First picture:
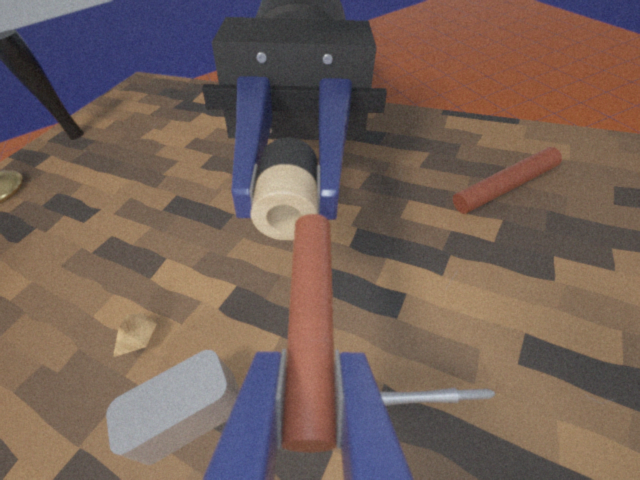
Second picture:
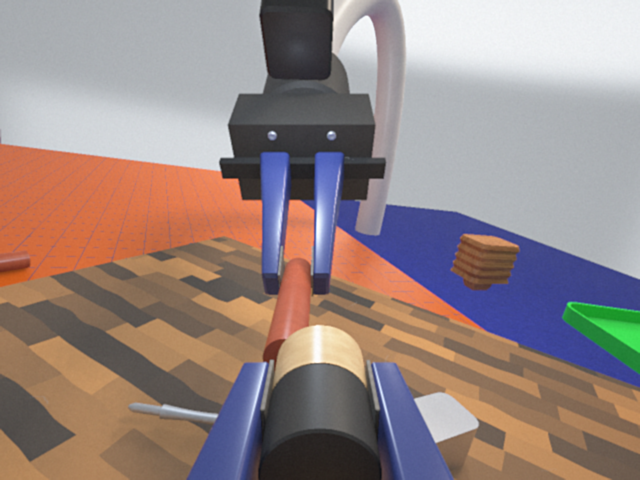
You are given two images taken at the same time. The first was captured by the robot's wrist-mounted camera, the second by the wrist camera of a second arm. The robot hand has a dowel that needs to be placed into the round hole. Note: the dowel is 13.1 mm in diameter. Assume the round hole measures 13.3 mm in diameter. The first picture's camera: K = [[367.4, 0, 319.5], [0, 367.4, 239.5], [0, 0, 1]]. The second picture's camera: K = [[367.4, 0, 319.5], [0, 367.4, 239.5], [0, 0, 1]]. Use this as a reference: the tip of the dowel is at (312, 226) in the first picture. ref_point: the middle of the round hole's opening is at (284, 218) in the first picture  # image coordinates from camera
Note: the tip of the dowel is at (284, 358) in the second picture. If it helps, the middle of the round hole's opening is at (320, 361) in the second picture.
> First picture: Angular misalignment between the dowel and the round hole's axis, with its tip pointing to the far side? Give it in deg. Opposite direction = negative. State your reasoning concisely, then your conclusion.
Tip at (312, 226)
50 mm back along its center line: (310, 359)
If it were straight, that would be at (310, 356)
The difference has a component of 3.8 px to the far side
At about 1.67 px/mm, that's 3.8 / 1.67 = 2.3 mm
Its tail end leans asin(2.3 / 50) = 3° that way, so its tip points to the near side
So: -3
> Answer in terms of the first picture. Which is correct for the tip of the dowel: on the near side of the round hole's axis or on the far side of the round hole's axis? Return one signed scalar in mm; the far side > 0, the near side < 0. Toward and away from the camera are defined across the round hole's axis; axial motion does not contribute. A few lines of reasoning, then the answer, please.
The first picture: tip at (312, 226), round hole at (284, 218)
The second picture: tip at (284, 358), round hole at (320, 361)
Let g be the gap along the axis, d the offset away from the first picture's camera, and s the offset to the right in the first picture
s ≈ 10.4 mm
In the first picture it looks 2.0 mm out along the axis: 0.69 g + 0.72 d - 0.04 s = 2.0
In the second picture it looks 0.9 mm out along the axis: 0.61 g - 0.79 d - 0.04 s = 0.9
Solving: g = 2.9 mm, d = 0.6 mm
So: +0.6
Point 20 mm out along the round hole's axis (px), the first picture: (280, 259)
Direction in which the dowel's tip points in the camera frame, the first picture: [0.00, -0.76, 0.65]
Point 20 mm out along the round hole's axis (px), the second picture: (320, 323)
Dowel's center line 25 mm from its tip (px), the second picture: (291, 317)
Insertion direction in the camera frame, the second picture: [0.00, 0.33, -0.95]
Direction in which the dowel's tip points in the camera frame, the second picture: [0.00, 0.28, -0.96]
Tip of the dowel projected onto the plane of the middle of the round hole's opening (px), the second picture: (283, 364)
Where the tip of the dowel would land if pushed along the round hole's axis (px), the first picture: (312, 220)
